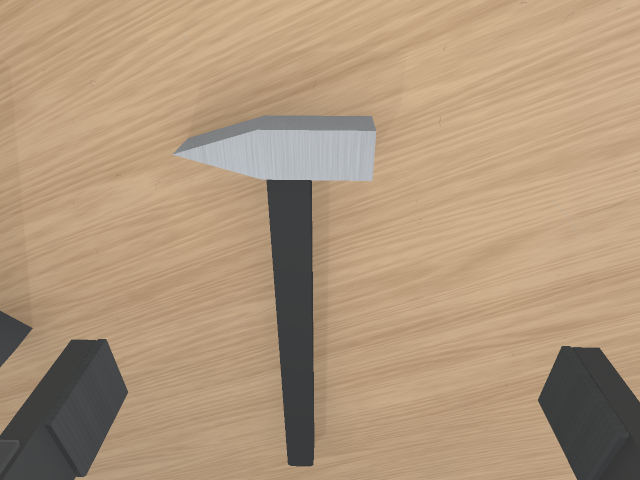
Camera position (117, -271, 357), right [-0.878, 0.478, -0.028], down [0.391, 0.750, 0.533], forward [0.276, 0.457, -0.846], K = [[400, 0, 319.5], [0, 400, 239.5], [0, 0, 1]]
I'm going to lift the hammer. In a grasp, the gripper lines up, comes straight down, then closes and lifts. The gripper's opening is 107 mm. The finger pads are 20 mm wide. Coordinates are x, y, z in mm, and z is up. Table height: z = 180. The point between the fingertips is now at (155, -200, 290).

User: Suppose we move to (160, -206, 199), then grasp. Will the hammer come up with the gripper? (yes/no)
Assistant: no

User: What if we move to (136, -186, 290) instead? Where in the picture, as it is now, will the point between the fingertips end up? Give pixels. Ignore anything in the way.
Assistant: (422, 379)

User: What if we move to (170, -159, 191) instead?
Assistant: (341, 271)
